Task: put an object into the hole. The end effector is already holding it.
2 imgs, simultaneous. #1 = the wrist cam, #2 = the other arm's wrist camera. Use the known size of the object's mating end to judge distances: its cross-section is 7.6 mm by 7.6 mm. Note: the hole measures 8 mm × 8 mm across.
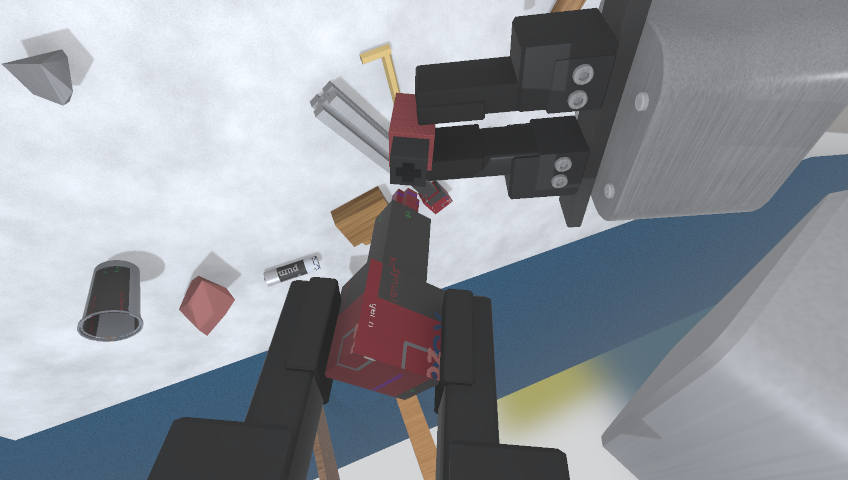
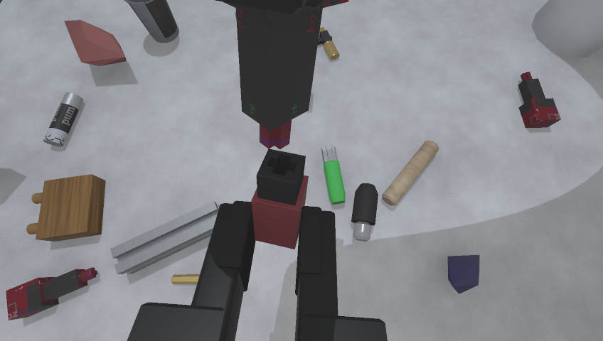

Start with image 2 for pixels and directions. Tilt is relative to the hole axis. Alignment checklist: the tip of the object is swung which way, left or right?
left
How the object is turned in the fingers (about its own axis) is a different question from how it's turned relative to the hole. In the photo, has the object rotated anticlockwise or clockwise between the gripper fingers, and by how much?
It has rotated 30.6° clockwise between the fingers.
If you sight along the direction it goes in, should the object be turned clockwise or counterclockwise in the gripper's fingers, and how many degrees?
Counterclockwise, 30.6 degrees
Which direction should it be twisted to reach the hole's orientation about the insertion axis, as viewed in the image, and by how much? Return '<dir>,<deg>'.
counterclockwise,30.6
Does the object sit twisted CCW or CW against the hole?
It sits twisted 30.6° CW.
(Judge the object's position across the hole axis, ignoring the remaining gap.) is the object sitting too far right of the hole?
no
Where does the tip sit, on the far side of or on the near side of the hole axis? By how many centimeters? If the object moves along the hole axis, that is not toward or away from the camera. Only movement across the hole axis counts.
0.0 cm
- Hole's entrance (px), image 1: (408, 172)
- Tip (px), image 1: (406, 197)
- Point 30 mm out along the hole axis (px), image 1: (398, 248)
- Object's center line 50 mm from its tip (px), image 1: (385, 351)
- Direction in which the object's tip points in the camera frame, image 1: [0.06, -0.76, 0.65]
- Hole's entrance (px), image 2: (282, 164)
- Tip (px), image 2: (274, 140)
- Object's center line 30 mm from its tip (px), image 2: (279, 18)
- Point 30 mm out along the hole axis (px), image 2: (285, 62)
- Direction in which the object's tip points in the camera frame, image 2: [-0.10, 0.70, 0.71]
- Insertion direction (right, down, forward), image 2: [-0.07, 0.70, 0.71]
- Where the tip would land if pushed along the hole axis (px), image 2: (274, 163)
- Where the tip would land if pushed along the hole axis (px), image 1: (408, 178)
